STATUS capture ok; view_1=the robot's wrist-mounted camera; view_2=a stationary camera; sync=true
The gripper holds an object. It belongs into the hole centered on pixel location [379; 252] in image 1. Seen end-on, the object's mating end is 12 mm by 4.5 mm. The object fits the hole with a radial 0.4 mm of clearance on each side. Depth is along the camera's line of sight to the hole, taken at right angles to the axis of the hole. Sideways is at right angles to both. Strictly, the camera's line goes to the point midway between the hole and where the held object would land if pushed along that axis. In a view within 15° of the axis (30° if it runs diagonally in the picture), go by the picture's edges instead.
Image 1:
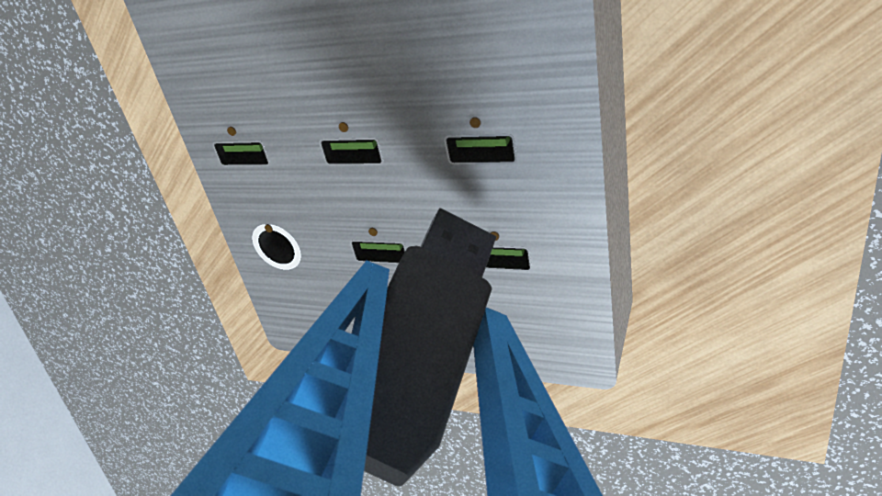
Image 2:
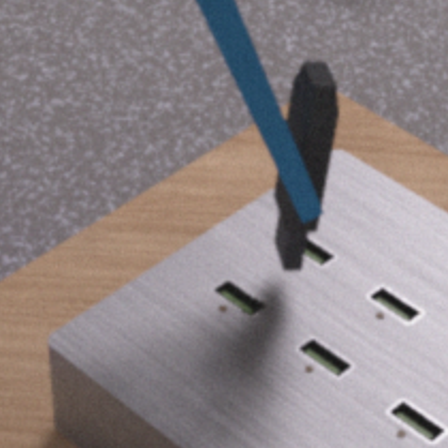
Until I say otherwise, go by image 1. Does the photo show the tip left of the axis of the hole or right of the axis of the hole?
Right

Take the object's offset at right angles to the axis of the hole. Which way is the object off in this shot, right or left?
It's off to the right.
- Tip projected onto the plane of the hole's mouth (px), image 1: [475, 209]
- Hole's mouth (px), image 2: [395, 304]

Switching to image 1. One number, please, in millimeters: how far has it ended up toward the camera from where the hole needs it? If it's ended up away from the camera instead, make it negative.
+24.1 mm

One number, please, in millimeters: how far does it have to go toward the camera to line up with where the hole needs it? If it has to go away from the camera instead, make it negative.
-24.1 mm
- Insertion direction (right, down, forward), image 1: [0.35, -0.57, 0.75]

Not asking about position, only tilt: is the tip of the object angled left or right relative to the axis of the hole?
Left

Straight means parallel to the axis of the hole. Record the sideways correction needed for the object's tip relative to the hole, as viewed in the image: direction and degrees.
Right, 7°
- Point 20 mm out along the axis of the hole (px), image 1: [337, 309]
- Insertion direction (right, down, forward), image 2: [-0.02, 0.78, 0.62]

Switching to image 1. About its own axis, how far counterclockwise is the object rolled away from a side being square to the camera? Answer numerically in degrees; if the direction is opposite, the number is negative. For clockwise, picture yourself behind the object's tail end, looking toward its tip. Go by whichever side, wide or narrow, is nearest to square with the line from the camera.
-7
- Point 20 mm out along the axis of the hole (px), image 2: [401, 240]
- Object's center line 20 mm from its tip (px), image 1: [432, 308]
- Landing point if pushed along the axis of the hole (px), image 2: [286, 278]
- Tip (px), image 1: [464, 228]

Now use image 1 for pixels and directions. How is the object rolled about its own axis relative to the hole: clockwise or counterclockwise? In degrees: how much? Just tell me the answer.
36° clockwise

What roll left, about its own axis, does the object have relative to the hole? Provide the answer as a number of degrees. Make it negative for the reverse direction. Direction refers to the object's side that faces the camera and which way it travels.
-36
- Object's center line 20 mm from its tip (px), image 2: [300, 184]
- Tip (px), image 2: [287, 256]
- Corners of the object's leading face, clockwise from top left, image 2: [273, 241], [291, 241], [301, 271], [283, 271]
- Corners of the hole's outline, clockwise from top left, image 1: [350, 241], [403, 243], [408, 263], [356, 260]

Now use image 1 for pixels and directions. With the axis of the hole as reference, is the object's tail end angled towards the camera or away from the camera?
Away
